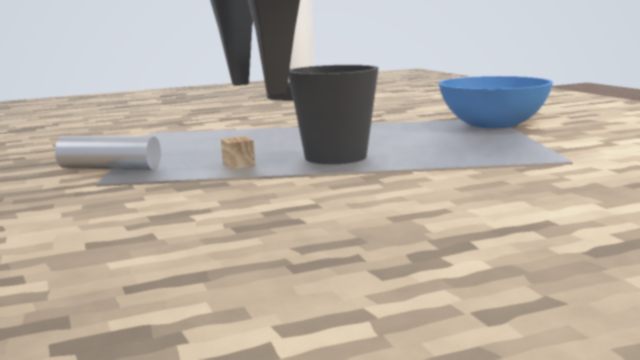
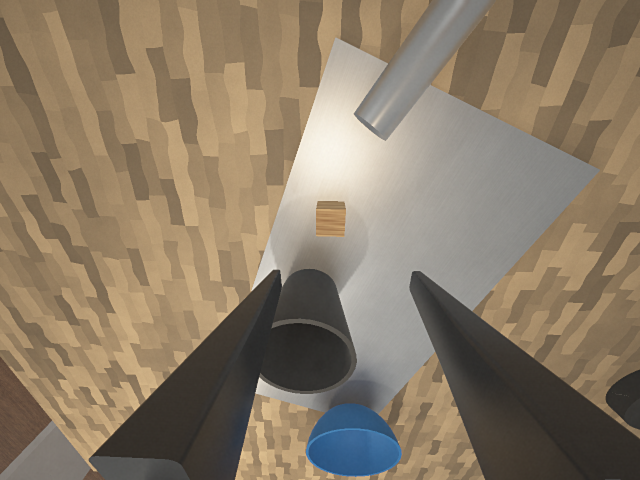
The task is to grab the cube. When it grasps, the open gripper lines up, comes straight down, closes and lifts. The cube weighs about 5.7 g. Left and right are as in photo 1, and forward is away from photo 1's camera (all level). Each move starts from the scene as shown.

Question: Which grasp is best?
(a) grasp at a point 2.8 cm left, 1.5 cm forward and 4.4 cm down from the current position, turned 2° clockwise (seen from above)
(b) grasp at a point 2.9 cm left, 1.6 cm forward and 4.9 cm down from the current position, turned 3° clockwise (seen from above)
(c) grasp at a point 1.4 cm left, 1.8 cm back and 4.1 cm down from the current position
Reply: (c)
